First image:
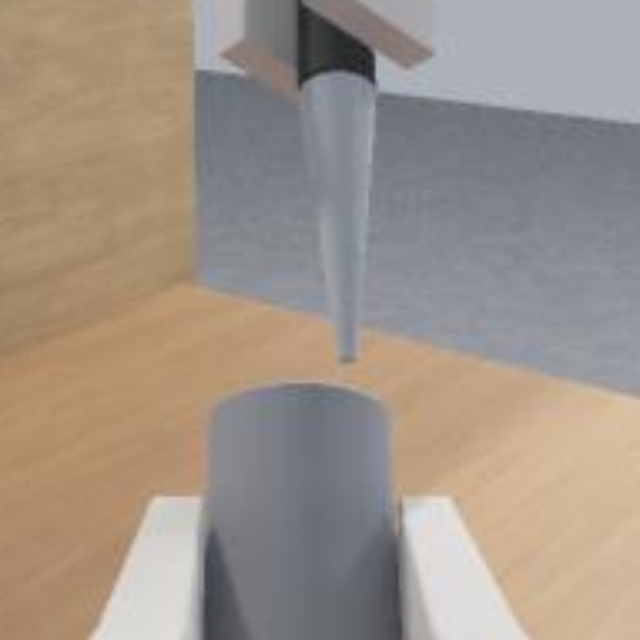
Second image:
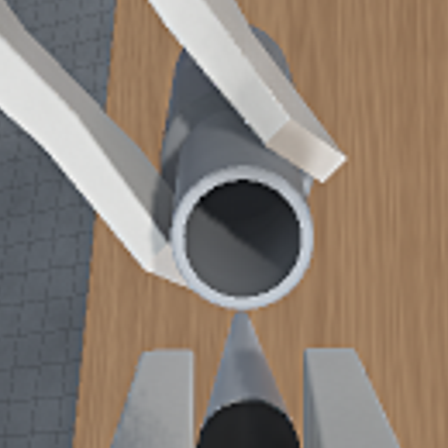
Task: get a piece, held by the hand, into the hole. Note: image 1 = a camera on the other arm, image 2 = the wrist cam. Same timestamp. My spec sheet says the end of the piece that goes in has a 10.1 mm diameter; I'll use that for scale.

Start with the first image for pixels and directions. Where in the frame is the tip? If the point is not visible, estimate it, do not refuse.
(347, 360)
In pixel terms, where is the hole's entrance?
(299, 417)
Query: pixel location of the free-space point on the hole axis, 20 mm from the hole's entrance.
(296, 250)
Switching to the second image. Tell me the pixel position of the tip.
(241, 318)
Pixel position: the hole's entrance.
(242, 238)
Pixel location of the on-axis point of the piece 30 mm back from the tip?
(246, 419)
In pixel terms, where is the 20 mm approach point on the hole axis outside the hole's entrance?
(246, 288)
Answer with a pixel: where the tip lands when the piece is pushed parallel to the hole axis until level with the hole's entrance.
(239, 295)
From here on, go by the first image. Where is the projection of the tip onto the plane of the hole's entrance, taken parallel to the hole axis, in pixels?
(350, 436)
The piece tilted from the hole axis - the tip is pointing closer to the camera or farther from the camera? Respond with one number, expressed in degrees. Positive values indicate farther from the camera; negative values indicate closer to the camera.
0
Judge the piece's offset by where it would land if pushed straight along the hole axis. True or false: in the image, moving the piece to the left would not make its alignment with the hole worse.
True
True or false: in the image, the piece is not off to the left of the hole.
True
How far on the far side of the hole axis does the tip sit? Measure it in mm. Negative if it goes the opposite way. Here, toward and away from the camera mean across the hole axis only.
5
